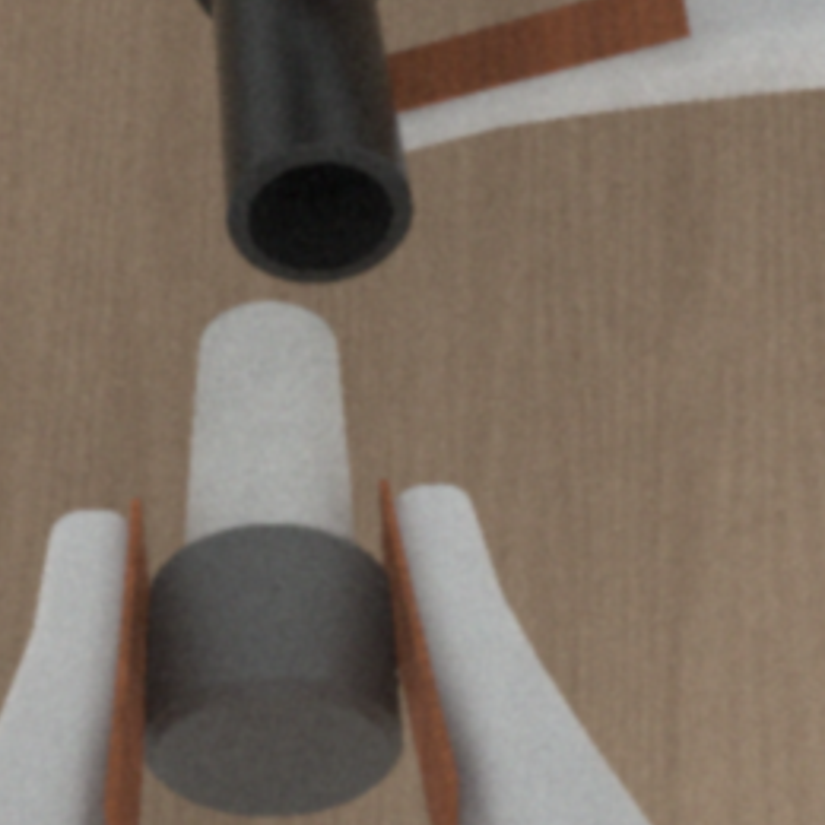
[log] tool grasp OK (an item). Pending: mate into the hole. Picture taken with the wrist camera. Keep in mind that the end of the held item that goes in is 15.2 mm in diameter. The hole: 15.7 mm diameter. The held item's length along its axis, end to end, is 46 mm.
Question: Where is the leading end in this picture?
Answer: (268, 350)
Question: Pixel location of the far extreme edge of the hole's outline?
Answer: (324, 271)
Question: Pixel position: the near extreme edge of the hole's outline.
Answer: (315, 162)
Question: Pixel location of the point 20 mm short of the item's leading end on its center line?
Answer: (269, 509)
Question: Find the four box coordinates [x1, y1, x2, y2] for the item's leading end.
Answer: [200, 302, 336, 396]
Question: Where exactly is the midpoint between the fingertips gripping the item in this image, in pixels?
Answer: (264, 544)
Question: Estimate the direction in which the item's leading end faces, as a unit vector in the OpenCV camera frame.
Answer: [-0.03, -0.73, 0.68]
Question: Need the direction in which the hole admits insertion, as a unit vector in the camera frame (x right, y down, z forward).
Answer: [-0.08, -0.73, 0.68]
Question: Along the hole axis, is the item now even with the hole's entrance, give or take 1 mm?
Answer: No
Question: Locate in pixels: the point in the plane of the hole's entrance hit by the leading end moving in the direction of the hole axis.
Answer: (258, 231)
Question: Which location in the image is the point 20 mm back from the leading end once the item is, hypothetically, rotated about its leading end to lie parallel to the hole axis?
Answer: (281, 508)
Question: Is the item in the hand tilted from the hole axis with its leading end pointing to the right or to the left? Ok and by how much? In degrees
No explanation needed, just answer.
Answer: 3° right
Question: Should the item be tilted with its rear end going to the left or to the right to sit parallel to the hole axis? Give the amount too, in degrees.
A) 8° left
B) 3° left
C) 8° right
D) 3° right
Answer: D
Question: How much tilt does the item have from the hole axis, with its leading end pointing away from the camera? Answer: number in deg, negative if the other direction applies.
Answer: 0
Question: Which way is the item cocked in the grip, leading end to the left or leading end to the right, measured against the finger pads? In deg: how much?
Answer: 3° right
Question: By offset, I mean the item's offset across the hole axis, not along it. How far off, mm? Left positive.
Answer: 6.7 mm
